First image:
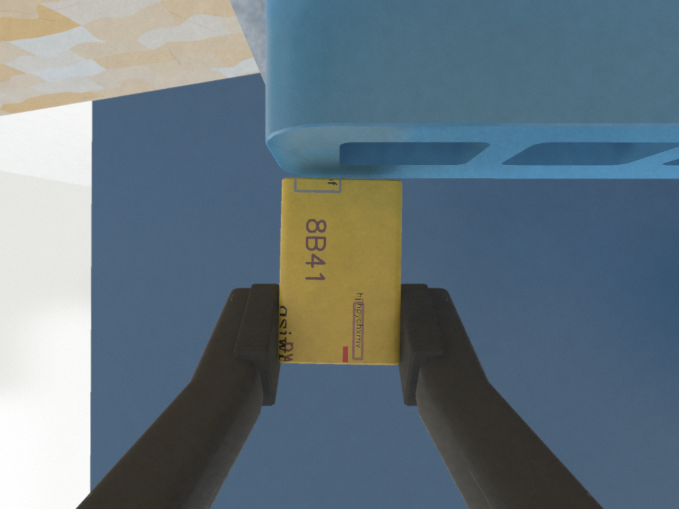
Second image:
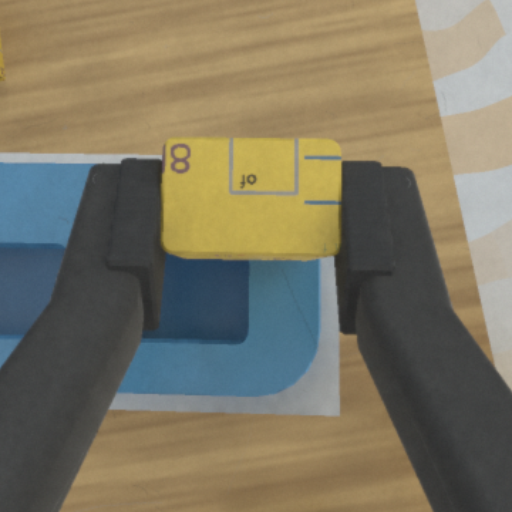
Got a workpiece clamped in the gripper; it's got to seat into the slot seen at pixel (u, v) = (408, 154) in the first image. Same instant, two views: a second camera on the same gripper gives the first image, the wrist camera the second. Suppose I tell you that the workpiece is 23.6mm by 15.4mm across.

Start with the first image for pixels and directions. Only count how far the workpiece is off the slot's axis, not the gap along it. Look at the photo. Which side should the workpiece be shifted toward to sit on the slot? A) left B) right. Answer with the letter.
B

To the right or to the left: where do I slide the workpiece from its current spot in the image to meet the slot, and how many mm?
To the right, 12.8 mm

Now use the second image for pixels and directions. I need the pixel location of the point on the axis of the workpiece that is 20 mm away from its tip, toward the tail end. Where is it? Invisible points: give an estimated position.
x=248, y=204

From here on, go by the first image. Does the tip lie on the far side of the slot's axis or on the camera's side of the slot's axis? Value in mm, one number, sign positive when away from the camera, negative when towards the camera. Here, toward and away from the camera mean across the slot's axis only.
12.6

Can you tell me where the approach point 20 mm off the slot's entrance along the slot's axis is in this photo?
x=408, y=267

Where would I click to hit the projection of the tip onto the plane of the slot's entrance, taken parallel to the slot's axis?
x=342, y=170

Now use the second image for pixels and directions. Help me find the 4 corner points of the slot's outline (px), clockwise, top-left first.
x=107, y=244, x=249, y=247, x=248, y=345, x=103, y=341

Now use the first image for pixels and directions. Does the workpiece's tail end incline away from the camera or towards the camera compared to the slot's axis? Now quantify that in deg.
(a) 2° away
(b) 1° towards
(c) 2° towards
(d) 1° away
c

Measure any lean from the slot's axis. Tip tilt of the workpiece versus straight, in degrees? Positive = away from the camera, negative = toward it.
+2°

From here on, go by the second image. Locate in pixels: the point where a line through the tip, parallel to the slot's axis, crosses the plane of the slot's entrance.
x=246, y=215

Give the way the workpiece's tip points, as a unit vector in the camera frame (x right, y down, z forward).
[0.03, 0.15, 0.99]

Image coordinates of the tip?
x=246, y=213

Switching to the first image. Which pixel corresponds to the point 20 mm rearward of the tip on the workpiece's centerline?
x=340, y=281

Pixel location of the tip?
x=342, y=186

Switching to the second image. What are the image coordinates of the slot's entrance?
x=177, y=294

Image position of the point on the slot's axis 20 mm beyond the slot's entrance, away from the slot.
x=166, y=292

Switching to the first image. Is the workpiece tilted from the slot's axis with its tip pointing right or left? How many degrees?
1° right

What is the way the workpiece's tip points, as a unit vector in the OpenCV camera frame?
[0.02, -1.00, 0.04]

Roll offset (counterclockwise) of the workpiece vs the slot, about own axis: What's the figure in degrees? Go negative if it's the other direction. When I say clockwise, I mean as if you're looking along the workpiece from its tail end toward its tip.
0

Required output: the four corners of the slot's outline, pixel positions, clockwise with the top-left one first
x=339, y=142, x=494, y=142, x=463, y=165, x=339, y=165

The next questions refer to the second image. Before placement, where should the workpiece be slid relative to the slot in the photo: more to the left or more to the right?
It should be slid more to the left.

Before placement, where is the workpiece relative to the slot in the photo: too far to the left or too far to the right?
It's too far to the right.
